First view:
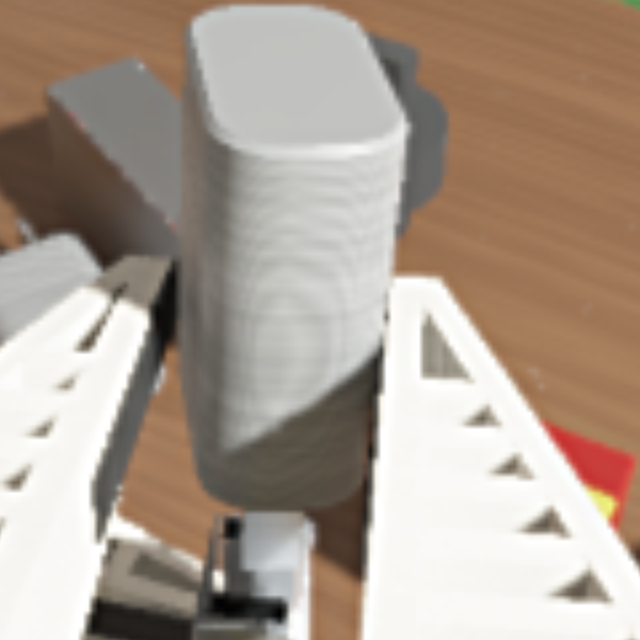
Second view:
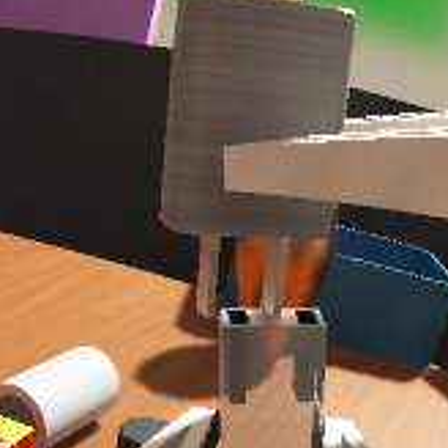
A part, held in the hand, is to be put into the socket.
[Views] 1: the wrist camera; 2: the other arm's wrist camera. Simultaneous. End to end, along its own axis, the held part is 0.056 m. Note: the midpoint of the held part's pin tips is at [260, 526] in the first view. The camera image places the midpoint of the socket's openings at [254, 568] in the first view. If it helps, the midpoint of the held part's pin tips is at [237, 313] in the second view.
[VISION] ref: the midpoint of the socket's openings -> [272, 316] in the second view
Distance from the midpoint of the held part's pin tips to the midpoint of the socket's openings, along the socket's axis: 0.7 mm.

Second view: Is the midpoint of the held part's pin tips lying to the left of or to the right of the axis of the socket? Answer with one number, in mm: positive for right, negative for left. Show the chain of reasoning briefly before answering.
Tip at [237, 313], socket at [272, 316]
Gap along the axis ≈ 0.7 mm
Pushed straight in, it lands at [237, 317]
Its miss has a component of 34.4 px left
Scale that way ≈ 5.46 px/mm
Offset = 34.4 / 5.46 = 6.3 mm
So: -6.3
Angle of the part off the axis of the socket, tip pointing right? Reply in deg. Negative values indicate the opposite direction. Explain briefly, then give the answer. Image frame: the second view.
Tip at [237, 313]
50 mm back along its center line: [265, 36]
If it were straight, that would be at [243, 35]
The difference has a component of 22.1 px right
At about 6.02 px/mm, that's 22.1 / 6.02 = 3.7 mm
Its rear end leans asin(3.7 / 50) = 4° that way, so its tip points left
So: -4
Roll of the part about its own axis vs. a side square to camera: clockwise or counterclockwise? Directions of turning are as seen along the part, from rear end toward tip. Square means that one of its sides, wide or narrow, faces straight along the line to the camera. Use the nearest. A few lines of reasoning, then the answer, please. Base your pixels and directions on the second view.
Across its tip, its midline runs from [200, 314] to [274, 313]
Square to the camera, that would run from [199, 310] to [276, 317]
So it's rolled about 20° counterclockwise
So: Counterclockwise
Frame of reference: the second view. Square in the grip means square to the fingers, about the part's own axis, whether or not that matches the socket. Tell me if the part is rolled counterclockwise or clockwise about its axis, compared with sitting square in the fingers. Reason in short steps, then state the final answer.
Across its tip, its midline runs from [200, 314] to [274, 313]
Square in the fingers, that would run from [199, 311] to [276, 316]
So it's rolled about 15° counterclockwise
So: Counterclockwise
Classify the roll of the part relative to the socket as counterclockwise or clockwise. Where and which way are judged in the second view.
Counterclockwise
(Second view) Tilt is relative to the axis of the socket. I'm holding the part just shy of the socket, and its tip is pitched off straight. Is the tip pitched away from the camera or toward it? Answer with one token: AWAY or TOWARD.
TOWARD
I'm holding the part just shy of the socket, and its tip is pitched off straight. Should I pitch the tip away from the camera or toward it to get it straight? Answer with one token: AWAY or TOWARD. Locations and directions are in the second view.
AWAY
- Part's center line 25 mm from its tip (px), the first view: [271, 348]
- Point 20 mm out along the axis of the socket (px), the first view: [260, 418]
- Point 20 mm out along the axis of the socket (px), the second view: [275, 209]
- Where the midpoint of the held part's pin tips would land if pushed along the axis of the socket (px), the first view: [260, 531]
